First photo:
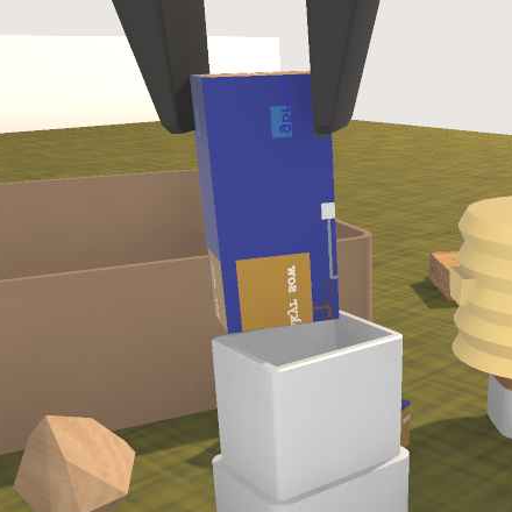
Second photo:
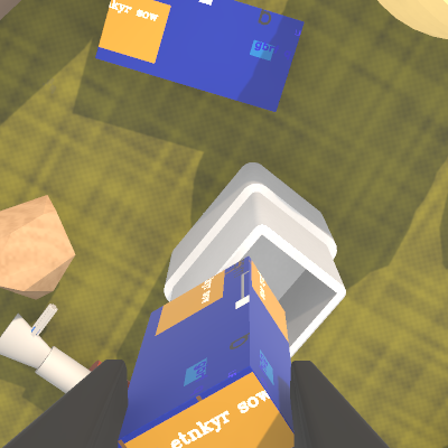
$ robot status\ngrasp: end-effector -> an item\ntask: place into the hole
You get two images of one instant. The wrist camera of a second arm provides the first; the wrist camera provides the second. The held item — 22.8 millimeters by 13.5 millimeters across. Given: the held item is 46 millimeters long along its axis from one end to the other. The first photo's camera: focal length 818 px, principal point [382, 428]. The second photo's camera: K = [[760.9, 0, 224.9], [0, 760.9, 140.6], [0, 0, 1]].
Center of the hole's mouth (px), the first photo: [308, 336]
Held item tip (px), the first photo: [276, 316]
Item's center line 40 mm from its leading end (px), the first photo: [260, 107]
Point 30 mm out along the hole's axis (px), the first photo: [303, 183]
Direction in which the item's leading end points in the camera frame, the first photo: [0.02, 0.90, 0.44]
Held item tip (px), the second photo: [217, 311]
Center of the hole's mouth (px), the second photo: [254, 316]
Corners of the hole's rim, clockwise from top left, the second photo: [261, 234], [337, 293], [246, 396], [172, 340]
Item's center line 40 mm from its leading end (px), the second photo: [207, 421]
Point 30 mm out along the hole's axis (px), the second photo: [260, 390]
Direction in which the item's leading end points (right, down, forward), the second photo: [0.03, -0.18, 0.98]
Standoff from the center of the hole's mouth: 3.0 mm
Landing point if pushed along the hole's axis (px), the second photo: [218, 306]
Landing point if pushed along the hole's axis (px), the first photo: [276, 330]
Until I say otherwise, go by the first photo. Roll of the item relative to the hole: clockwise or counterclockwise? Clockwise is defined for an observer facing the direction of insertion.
Clockwise
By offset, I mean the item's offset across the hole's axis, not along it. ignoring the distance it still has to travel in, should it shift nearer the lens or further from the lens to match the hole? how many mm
nearer the lens, 4.3 mm
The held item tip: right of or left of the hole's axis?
Left
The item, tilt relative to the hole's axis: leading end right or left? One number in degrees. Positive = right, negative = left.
1.6
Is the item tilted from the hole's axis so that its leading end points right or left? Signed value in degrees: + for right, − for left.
1.6
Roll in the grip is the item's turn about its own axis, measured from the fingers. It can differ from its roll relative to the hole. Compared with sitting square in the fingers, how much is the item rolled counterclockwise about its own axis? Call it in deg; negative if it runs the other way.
31.6
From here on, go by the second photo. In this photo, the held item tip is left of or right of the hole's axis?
Left
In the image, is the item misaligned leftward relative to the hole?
Yes
